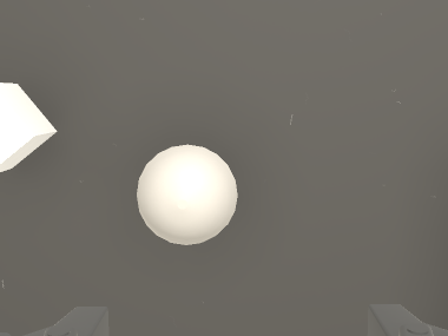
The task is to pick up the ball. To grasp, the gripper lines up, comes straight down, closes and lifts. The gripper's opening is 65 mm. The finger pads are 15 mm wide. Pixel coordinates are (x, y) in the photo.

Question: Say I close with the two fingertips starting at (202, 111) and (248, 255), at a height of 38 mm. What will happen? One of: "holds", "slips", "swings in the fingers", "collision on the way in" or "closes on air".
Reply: slips
